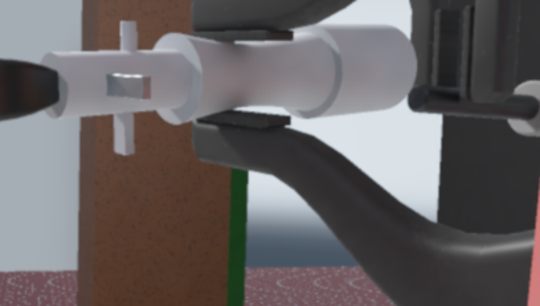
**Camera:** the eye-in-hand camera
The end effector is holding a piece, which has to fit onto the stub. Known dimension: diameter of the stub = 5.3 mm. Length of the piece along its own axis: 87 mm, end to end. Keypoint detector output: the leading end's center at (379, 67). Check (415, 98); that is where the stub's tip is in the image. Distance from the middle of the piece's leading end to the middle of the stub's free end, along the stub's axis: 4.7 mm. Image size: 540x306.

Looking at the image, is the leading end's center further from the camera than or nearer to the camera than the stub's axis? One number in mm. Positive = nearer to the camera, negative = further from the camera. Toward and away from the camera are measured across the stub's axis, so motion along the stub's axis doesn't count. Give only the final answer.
-5.4
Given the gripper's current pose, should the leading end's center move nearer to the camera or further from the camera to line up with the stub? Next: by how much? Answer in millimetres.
nearer, 5.4 mm
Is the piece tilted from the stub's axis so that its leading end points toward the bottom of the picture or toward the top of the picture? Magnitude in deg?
up, 6.0 degrees
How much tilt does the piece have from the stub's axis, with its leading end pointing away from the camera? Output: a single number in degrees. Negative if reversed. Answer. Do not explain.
10.3
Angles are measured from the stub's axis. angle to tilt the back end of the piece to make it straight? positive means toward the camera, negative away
-10.3°
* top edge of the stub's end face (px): (417, 87)
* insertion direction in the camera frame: [0.89, 0.01, 0.46]
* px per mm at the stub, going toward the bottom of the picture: 5.5
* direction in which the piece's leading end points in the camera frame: [0.80, -0.13, 0.58]
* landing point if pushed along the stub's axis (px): (397, 69)
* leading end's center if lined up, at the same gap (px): (397, 96)
